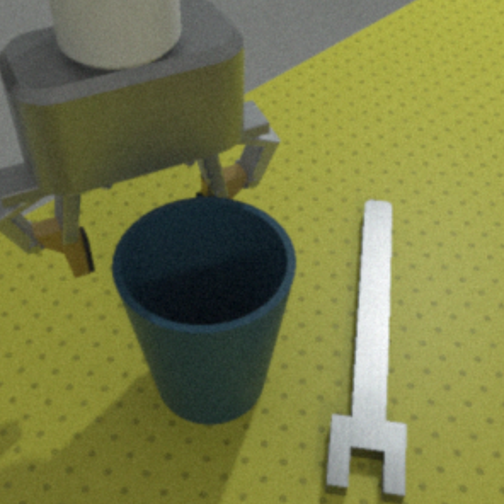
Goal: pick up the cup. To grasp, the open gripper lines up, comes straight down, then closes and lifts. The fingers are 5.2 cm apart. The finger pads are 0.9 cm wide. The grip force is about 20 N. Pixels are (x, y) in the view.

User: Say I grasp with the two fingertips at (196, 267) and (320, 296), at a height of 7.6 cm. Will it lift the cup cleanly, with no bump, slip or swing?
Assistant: Yes.
